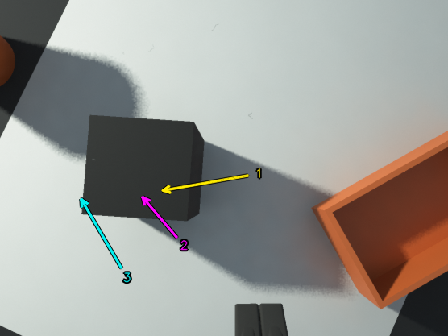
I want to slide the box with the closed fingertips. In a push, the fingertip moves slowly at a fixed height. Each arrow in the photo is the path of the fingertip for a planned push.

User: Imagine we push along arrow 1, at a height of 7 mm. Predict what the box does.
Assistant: It slides, and turns clockwise by about 30° (seen from above).
